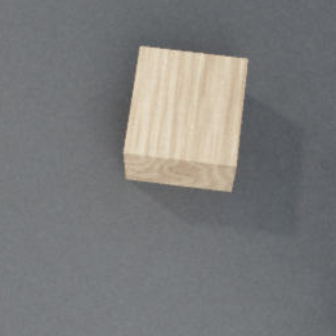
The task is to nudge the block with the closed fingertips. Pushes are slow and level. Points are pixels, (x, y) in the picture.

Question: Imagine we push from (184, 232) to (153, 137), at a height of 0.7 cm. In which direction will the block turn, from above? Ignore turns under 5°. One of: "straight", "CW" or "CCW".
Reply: CW
